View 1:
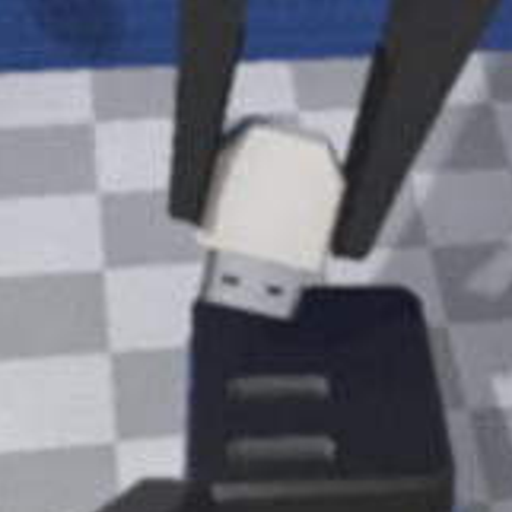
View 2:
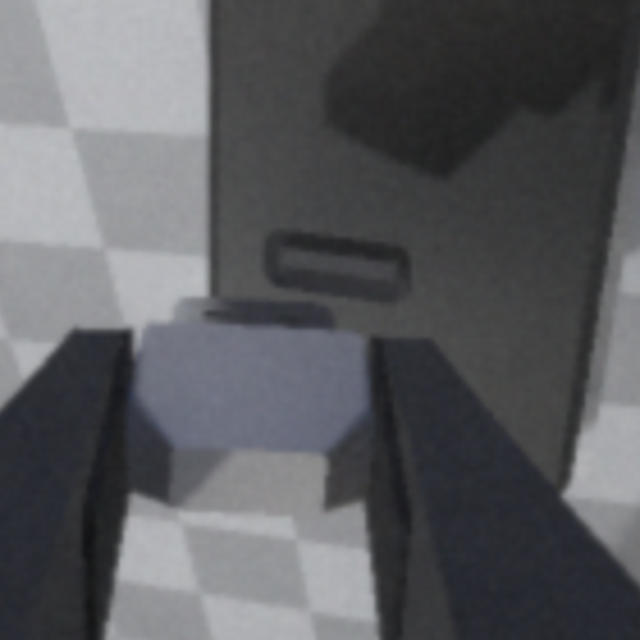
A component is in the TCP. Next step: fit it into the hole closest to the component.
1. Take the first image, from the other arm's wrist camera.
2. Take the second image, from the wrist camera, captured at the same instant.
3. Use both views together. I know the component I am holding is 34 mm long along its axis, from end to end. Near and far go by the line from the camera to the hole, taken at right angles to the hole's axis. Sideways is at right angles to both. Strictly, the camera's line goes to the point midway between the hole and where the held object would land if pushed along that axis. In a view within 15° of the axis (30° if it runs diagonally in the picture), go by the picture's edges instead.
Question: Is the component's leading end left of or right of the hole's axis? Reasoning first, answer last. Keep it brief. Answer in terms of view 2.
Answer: Tip at (252, 330), hole at (336, 267)
Gap along the axis ≈ 19.4 mm
Pushed straight in, it lands at (296, 258)
Its miss has a component of 39.1 px left
Scale that way ≈ 8.08 px/mm
Offset = 39.1 / 8.08 = 4.8 mm
Final answer: left

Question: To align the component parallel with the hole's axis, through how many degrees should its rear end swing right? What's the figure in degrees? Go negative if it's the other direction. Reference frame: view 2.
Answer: -12

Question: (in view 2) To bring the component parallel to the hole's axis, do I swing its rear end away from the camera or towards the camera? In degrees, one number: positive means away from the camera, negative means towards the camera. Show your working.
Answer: Tip at (252, 330)
30 mm back along its center line: (248, 461)
If it were straight, that would be at (164, 476)
The difference has a component of 46.5 px towards the camera
At about 8.33 px/mm, that's 46.5 / 8.33 = 5.6 mm
Its rear end leans asin(5.6 / 30) = 11° that way, so its tip points away from the camera
Final answer: 11

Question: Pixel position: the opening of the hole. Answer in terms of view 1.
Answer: (278, 388)

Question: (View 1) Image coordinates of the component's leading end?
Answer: (246, 301)

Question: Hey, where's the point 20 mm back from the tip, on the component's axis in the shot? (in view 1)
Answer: (271, 202)

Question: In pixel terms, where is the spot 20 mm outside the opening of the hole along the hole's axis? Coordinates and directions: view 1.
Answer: (274, 298)

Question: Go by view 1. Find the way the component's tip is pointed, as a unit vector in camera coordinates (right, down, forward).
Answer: [-0.31, 0.82, 0.49]

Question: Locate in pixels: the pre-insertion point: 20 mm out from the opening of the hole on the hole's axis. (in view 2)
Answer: (295, 342)

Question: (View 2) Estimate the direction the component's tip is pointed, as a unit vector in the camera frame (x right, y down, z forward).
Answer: [0.03, -0.43, 0.90]

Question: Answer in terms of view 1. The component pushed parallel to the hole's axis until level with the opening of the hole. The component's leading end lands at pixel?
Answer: (251, 388)
